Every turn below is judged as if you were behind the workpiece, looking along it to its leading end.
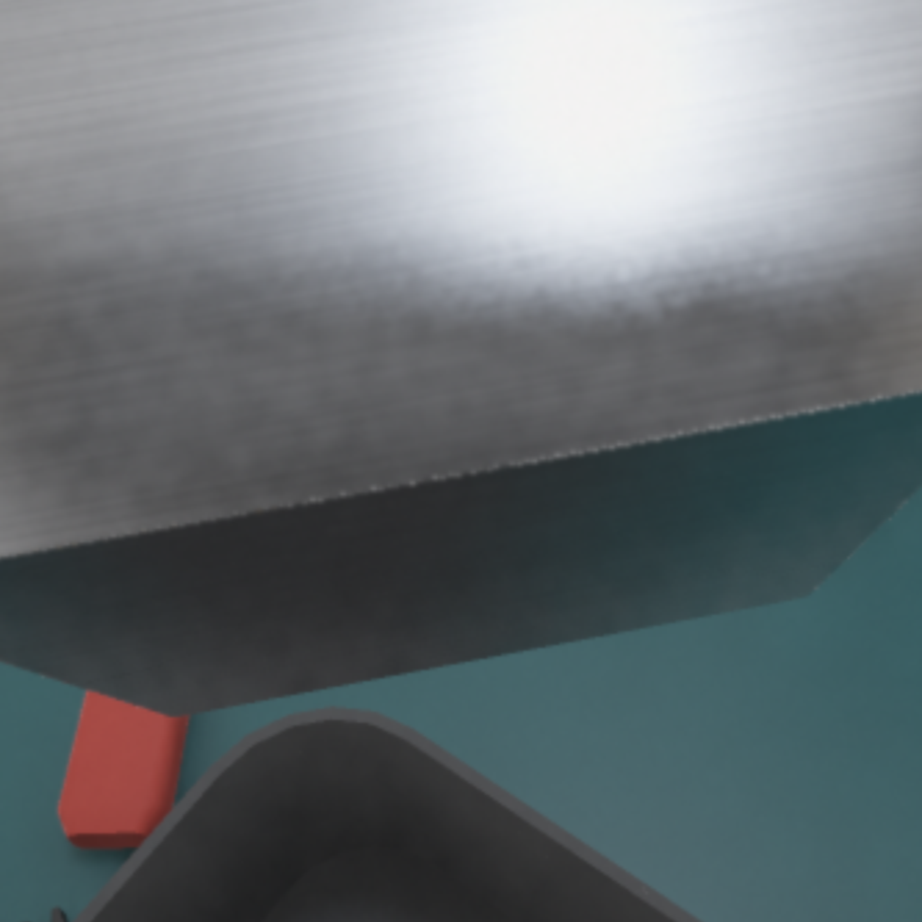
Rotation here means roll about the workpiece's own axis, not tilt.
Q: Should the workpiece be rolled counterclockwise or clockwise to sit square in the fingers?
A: clockwise
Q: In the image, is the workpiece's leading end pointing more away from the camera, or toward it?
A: away
